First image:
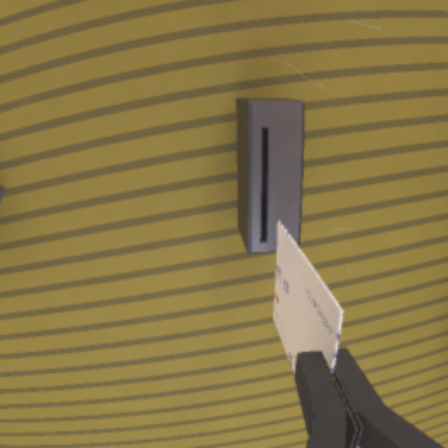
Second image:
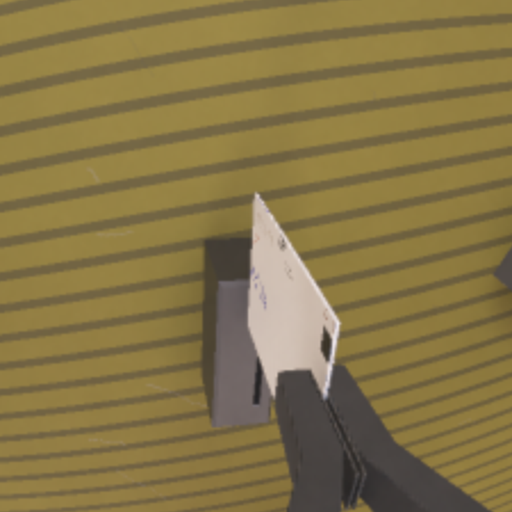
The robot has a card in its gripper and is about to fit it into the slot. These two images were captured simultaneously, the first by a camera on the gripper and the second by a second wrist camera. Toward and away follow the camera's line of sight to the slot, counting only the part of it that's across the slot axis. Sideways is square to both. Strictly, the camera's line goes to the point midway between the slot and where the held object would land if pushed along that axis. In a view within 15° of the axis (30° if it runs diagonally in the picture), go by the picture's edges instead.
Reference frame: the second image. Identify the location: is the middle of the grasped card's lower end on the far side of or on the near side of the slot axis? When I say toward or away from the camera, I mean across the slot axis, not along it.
near side
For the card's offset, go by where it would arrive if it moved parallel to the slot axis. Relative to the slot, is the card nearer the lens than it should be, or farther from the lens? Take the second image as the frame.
Nearer
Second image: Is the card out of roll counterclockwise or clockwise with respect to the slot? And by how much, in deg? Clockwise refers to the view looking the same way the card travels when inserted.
0°
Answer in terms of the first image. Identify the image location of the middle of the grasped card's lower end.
[276, 272]
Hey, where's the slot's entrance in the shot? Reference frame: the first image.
[264, 187]
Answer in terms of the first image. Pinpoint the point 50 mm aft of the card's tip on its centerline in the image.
[302, 324]
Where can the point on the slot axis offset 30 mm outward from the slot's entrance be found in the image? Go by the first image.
[279, 205]
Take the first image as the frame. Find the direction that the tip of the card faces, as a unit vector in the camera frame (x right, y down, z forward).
[-0.02, -0.33, 0.94]
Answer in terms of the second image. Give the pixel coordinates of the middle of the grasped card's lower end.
[252, 261]
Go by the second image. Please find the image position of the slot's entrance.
[261, 354]
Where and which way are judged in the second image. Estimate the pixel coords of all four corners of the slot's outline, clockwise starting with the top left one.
[263, 295], [269, 294], [259, 405], [253, 405]
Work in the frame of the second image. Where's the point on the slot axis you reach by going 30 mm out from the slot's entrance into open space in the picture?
[278, 399]
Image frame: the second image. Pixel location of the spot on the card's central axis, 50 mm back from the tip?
[286, 336]
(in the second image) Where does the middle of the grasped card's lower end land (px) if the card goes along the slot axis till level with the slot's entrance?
[251, 260]
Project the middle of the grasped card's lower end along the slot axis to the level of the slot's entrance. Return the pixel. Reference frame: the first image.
[276, 270]
